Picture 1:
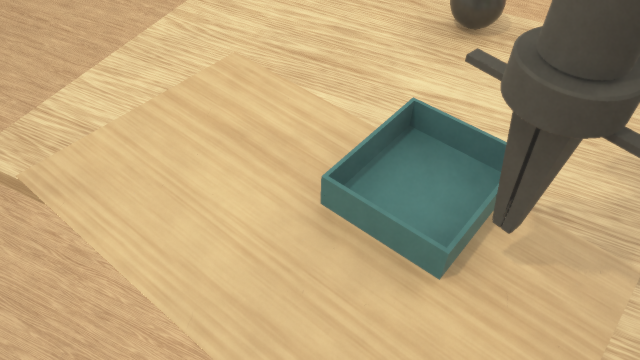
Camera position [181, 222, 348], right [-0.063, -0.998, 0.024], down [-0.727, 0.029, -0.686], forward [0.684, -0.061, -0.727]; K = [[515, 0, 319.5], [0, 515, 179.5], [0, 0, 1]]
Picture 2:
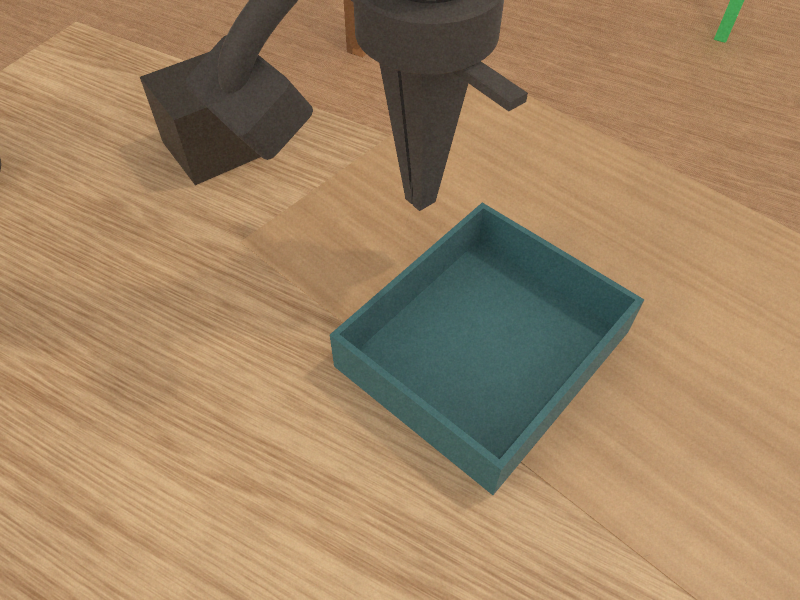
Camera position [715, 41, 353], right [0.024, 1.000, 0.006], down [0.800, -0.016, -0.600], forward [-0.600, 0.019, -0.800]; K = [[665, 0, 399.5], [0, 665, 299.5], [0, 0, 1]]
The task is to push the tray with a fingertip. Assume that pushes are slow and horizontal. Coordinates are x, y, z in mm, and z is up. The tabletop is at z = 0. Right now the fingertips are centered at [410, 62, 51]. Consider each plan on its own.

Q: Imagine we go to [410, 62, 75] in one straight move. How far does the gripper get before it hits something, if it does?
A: All the way

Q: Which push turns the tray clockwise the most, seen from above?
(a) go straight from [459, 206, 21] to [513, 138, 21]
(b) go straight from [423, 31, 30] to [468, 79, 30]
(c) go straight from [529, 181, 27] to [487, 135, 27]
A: (a)

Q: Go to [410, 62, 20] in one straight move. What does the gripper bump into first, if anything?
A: Nothing

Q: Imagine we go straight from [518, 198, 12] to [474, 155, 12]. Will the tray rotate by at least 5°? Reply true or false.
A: true

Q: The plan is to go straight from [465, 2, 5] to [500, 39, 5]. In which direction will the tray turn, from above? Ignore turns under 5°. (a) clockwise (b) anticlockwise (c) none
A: b

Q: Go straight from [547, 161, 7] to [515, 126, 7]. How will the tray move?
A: It slides along with almost no turn.

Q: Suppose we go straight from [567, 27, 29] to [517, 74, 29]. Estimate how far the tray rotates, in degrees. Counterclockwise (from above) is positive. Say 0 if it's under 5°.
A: 0

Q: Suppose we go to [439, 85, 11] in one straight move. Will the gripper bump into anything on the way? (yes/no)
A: yes

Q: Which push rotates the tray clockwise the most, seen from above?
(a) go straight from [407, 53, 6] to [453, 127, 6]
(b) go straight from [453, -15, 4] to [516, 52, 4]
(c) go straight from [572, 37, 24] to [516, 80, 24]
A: (a)

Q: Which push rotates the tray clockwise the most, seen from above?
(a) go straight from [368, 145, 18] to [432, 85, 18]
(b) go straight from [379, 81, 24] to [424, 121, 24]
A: (b)
